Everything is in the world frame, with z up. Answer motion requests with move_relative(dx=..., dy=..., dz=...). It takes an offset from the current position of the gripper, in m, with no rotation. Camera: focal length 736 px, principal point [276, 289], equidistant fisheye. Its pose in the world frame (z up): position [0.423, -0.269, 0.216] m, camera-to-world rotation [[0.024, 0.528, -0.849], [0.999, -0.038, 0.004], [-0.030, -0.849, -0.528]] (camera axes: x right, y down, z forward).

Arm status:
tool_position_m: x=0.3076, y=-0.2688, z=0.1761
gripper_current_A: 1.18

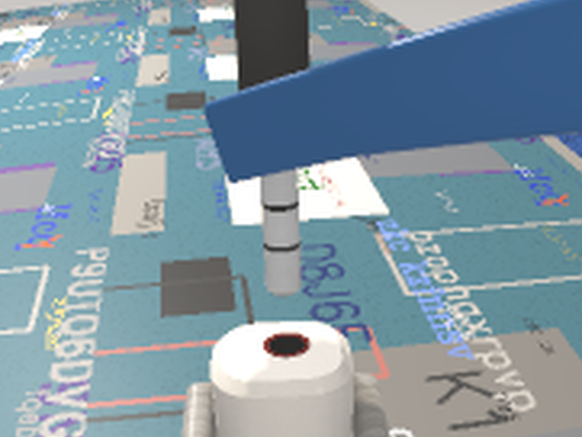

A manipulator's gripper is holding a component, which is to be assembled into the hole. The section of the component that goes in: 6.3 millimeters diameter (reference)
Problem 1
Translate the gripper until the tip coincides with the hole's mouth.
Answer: move_relative(dx=0.0010, dy=0.0002, dz=-0.0112)
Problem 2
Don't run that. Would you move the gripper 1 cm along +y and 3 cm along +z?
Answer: move_relative(dx=0.0000, dy=0.0100, dz=0.0300)
